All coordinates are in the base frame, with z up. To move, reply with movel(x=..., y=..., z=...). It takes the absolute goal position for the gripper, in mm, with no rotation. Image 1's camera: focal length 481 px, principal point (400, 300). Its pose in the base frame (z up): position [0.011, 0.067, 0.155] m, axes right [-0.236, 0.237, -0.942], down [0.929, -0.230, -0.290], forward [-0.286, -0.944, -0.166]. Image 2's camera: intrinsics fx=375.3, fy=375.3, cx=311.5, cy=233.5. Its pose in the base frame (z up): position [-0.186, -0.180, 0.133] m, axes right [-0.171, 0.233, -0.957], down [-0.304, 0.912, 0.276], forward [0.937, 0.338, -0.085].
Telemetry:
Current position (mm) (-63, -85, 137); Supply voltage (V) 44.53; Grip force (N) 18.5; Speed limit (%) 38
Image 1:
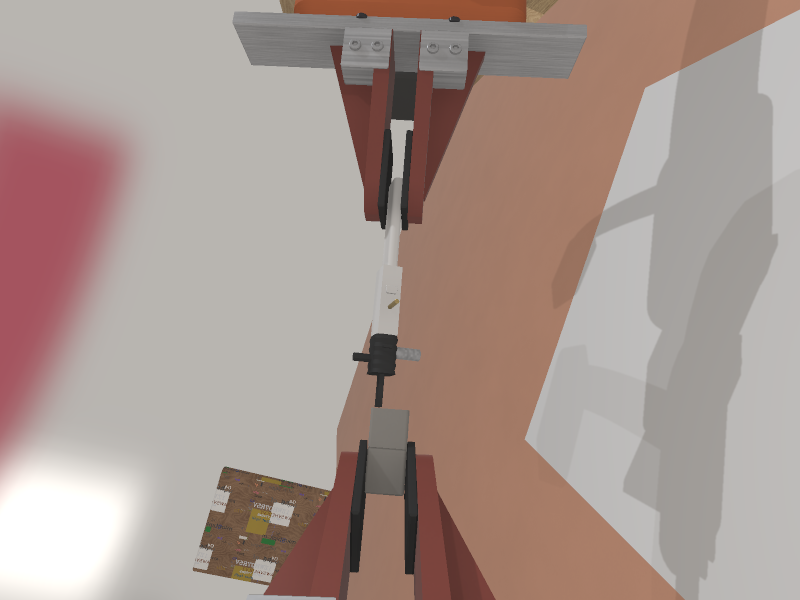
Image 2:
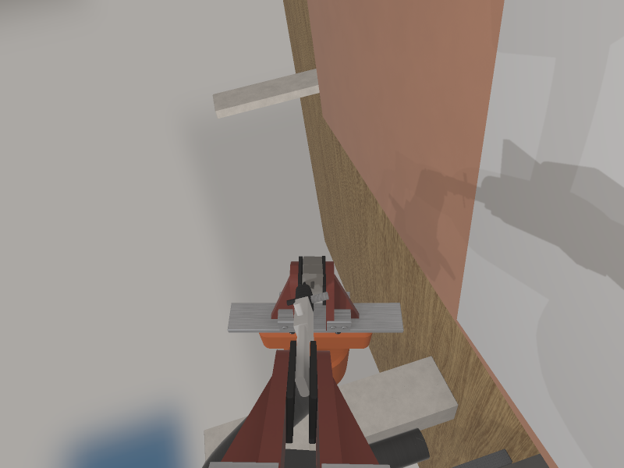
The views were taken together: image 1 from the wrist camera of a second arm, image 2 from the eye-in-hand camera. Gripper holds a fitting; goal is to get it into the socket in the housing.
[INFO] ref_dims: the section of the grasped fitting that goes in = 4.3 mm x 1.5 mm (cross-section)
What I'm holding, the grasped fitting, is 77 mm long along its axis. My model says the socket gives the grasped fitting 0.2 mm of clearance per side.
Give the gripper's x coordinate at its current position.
-63

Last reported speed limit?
38%
